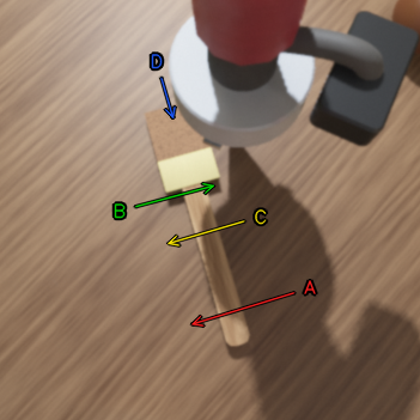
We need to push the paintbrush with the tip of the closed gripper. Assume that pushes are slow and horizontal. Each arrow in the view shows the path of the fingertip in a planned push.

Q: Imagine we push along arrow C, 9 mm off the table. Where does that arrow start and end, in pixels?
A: From (244, 221) to (168, 243)

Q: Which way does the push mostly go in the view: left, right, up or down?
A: left

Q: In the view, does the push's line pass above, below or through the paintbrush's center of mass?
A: Below it

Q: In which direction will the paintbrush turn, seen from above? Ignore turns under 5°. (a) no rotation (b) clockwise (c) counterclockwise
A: b
